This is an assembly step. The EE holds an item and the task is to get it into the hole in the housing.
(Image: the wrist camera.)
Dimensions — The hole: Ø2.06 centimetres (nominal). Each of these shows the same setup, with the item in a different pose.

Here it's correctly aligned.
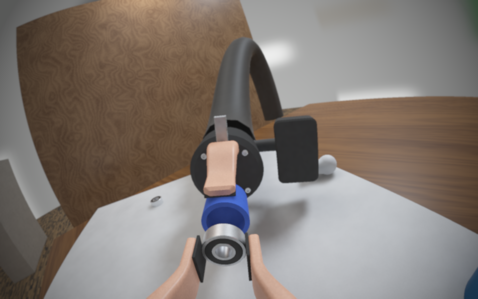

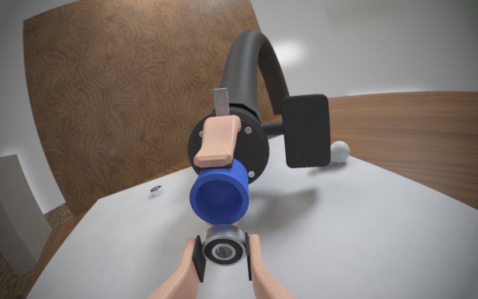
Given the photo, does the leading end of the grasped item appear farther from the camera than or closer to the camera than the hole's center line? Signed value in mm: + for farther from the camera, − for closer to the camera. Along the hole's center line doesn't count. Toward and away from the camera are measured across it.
+19.4
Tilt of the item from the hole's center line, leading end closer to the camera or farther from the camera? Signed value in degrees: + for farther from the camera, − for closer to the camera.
+1
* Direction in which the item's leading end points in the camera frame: [-0.02, -0.27, 0.96]
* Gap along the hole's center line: 2.1 mm

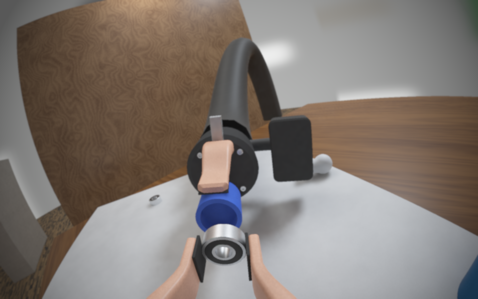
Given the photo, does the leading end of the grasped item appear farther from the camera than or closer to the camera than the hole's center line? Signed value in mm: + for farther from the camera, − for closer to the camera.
-1.0
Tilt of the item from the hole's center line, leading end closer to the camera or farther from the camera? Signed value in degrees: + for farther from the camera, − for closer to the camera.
-3
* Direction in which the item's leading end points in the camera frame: [-0.02, -0.32, 0.95]
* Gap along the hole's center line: 18.2 mm

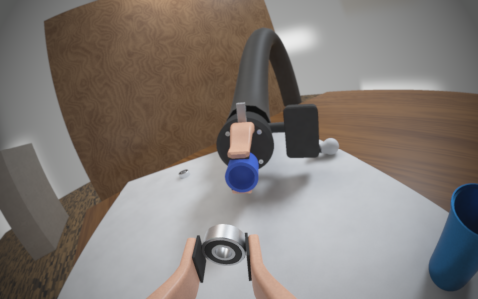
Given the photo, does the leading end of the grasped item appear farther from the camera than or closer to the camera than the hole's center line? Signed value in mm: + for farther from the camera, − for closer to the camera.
-1.3
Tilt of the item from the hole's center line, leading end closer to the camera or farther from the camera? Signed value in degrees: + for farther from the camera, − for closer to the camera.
0
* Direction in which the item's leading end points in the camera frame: [0.08, -0.35, 0.94]
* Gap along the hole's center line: 66.1 mm

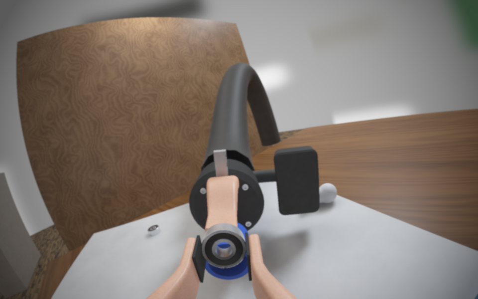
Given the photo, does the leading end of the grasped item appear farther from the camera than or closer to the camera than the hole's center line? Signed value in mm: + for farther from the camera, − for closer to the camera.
-15.2
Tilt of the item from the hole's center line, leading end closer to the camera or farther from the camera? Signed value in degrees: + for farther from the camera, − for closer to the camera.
+10
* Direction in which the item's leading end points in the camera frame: [-0.07, 0.02, 1.00]
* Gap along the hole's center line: 1.8 mm

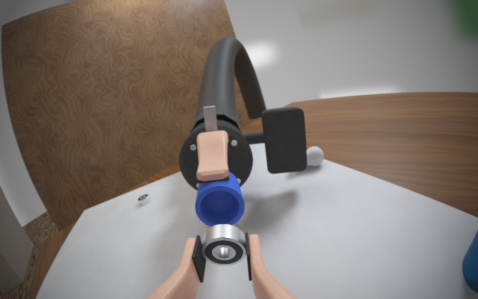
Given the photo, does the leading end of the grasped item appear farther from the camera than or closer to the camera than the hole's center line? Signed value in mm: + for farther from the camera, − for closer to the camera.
+7.9
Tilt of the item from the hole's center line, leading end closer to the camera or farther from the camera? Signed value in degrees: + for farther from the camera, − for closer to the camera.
-5
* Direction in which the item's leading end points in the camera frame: [-0.03, -0.35, 0.94]
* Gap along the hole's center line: 16.1 mm

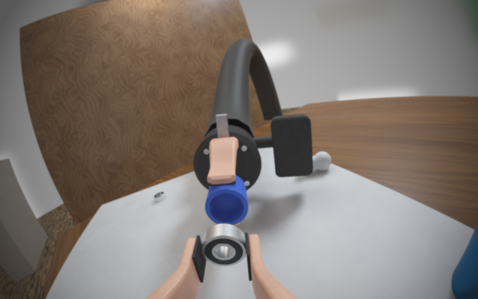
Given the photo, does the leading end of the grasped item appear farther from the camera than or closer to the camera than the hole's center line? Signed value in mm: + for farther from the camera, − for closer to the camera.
0.0
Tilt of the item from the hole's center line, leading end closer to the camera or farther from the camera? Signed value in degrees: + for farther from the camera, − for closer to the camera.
0
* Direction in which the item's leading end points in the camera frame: [-0.02, -0.27, 0.96]
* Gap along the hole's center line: 28.7 mm
